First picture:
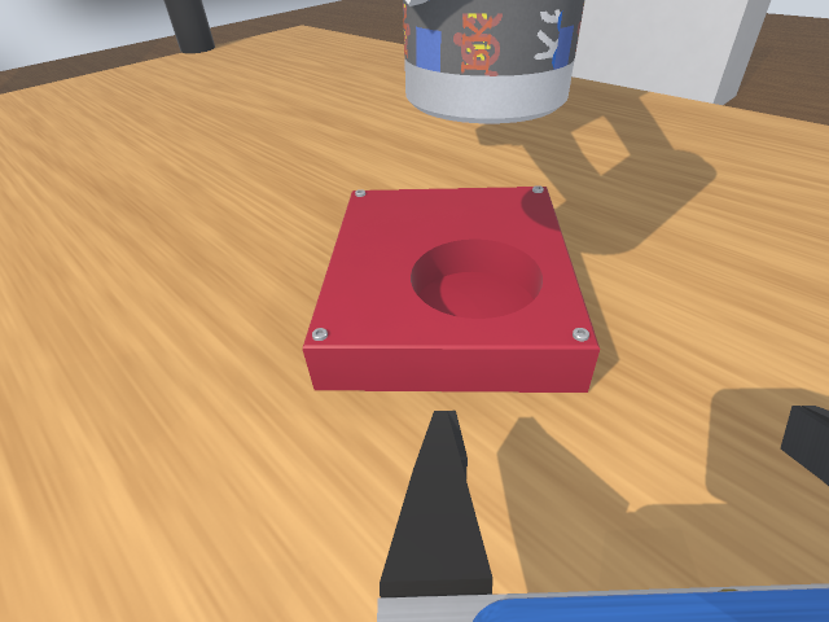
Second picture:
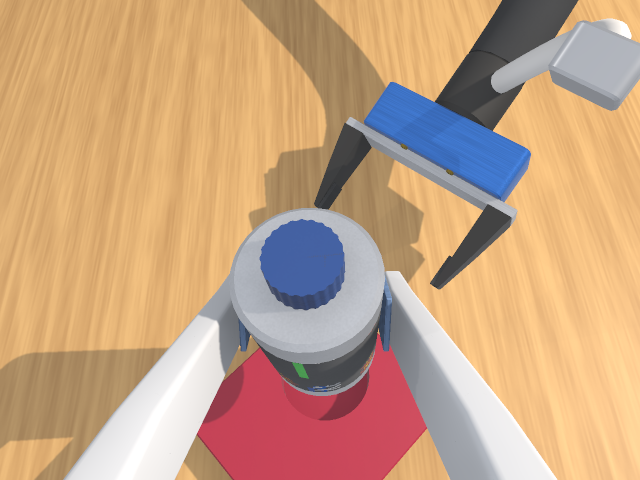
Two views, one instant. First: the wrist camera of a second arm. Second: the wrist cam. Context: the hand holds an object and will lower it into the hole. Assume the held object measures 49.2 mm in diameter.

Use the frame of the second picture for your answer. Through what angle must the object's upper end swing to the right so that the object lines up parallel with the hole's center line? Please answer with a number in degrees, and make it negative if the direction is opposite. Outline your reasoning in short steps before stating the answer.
Leading end at (322, 342)
50 mm back along its center line: (314, 307)
If it were straight, that would be at (320, 307)
The difference has a component of 5.8 px to the left
At about 2.67 px/mm, that's 5.8 / 2.67 = 2.2 mm
Its upper end leans asin(2.2 / 50) = 3° that way, so its leading end points to the right
=> 3
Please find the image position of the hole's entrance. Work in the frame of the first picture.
(475, 274)
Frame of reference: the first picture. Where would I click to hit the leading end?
(485, 99)
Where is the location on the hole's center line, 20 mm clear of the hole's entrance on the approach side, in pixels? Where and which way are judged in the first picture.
(477, 232)
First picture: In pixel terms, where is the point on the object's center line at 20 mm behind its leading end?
(490, 25)
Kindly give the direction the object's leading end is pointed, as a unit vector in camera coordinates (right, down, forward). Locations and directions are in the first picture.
[0.02, 0.77, 0.63]
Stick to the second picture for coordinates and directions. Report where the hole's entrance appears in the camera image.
(325, 373)
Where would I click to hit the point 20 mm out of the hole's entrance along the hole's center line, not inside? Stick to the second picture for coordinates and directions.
(324, 366)
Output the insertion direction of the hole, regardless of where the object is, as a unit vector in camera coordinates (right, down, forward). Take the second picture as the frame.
[0.03, 0.45, 0.89]
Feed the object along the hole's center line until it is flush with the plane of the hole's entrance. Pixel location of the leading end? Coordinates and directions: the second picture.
(325, 372)
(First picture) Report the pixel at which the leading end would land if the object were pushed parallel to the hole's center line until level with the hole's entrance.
(477, 275)
